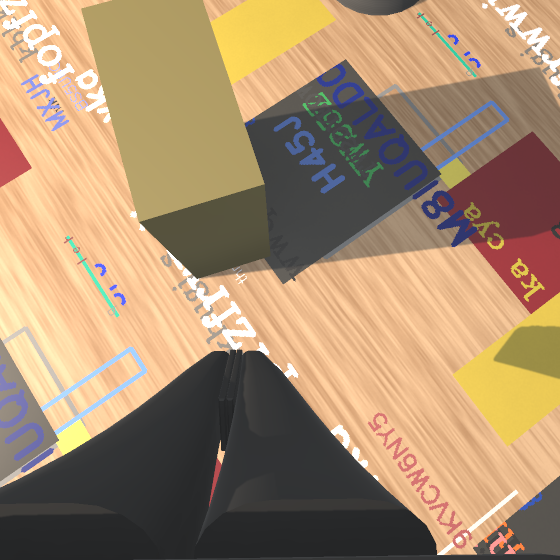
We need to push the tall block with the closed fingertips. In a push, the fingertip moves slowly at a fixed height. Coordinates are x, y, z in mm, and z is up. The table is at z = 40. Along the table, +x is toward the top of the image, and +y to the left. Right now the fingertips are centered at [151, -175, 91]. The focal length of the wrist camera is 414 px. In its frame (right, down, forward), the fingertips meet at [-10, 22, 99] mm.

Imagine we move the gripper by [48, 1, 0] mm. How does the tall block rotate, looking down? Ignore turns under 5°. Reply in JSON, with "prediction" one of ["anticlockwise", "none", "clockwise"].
{"prediction": "anticlockwise"}

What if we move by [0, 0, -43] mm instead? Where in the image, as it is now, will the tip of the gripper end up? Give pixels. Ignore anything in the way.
[249, 367]
